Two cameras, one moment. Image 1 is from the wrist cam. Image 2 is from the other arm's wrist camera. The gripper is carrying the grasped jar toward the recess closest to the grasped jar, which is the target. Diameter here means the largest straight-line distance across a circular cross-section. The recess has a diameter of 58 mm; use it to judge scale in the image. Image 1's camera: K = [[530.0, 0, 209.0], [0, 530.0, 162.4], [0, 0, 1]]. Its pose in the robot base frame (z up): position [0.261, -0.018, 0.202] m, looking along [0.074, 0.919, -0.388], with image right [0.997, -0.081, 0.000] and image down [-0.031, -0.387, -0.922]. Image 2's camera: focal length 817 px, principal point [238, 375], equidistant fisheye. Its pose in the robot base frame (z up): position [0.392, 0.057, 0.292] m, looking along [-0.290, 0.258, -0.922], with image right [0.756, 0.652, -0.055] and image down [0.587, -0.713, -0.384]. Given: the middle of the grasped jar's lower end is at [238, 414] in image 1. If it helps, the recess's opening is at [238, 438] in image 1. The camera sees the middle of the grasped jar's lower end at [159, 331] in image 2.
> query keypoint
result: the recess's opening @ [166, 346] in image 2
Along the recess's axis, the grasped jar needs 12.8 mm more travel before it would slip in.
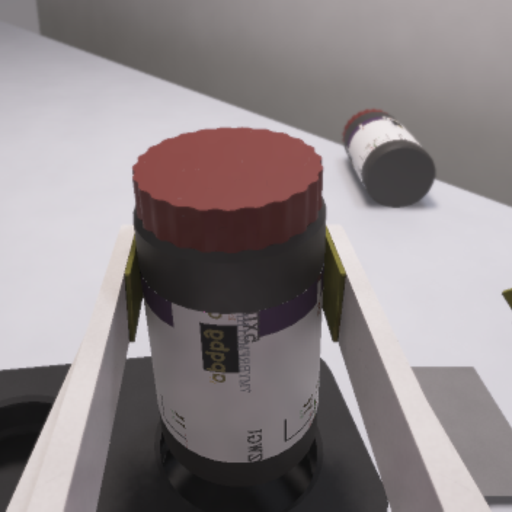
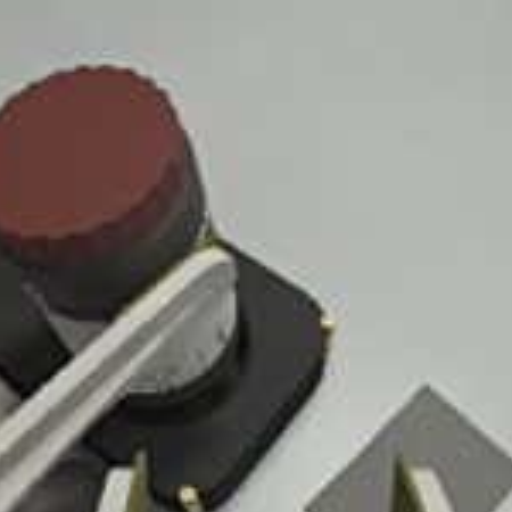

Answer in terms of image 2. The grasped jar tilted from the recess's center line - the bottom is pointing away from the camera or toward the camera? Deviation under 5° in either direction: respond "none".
none
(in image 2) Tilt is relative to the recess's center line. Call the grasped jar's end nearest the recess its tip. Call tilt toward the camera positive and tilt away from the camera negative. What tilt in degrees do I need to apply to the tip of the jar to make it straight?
-2°
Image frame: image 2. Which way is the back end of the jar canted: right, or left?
It's canted left.
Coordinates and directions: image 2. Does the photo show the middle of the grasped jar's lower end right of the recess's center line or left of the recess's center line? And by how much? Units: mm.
left, 0.7 mm
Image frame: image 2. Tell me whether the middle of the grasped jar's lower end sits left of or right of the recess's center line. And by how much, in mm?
left, 0.7 mm
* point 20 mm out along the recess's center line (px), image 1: [239, 398]
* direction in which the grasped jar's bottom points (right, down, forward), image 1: [0.06, 0.90, 0.43]
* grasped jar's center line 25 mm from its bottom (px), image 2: [142, 296]
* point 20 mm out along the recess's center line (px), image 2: [158, 321]
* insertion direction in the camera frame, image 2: [0.06, 0.38, 0.92]
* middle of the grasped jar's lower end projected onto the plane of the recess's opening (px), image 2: [164, 347]
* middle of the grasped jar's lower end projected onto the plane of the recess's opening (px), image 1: [237, 440]
